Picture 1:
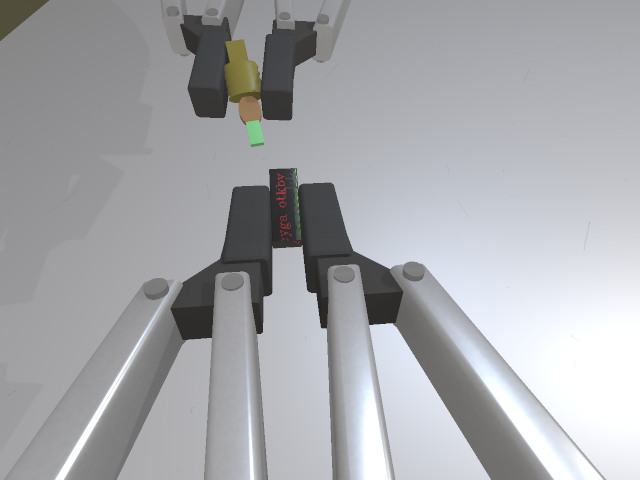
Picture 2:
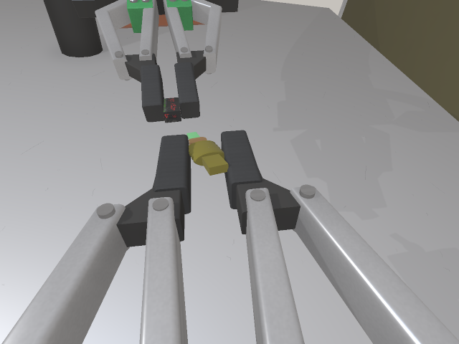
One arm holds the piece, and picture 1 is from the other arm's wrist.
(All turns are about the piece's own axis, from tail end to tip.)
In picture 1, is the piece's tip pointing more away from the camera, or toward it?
toward
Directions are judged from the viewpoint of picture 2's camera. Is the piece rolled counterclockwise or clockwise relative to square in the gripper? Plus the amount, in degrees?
1° counterclockwise
